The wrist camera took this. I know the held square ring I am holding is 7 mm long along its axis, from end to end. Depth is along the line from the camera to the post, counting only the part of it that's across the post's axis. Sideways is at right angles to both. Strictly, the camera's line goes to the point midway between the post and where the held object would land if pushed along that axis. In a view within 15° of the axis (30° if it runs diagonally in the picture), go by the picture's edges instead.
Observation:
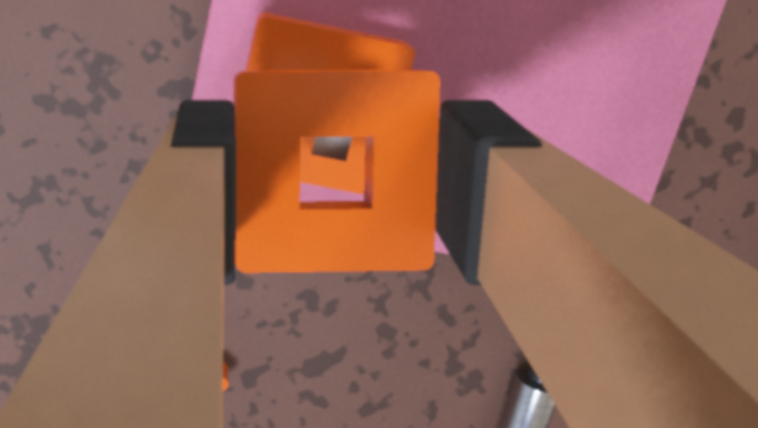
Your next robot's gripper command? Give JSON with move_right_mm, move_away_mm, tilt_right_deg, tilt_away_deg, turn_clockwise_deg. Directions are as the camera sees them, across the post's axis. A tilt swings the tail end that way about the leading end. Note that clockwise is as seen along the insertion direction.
{"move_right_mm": 2.0, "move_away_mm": -0.5, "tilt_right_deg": -6, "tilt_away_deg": 8, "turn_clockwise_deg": 12}
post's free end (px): (333, 141)
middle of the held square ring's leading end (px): (329, 166)
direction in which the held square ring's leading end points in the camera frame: [-0.04, -0.15, 0.99]
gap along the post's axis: 10.1 mm
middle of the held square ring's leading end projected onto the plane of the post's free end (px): (323, 148)
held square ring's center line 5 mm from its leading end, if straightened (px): (333, 176)
